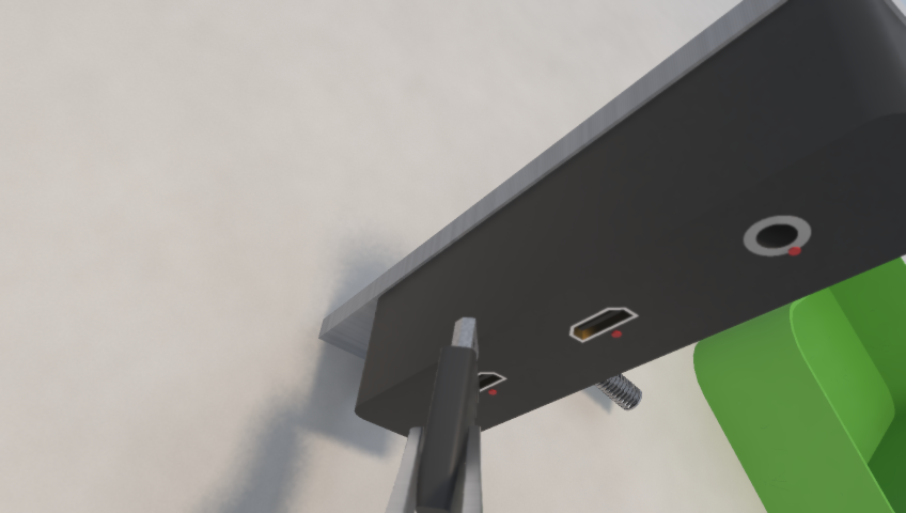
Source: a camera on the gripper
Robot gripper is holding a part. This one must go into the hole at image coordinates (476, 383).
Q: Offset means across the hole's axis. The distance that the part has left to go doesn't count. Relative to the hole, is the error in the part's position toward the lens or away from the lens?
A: Toward the lens
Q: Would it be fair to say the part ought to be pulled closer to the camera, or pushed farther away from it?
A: pushed
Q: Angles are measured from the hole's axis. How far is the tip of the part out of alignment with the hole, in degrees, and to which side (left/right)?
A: 2 degrees, right
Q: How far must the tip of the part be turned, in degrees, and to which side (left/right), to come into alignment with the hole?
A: 2 degrees, left
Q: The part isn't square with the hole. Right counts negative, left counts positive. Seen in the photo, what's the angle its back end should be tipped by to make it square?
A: -2°
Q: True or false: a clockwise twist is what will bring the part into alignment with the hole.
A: True
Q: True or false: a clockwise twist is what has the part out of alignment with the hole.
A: False
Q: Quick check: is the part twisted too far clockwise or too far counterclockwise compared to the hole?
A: counterclockwise
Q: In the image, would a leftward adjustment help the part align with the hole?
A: No
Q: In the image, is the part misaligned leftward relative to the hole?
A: Yes
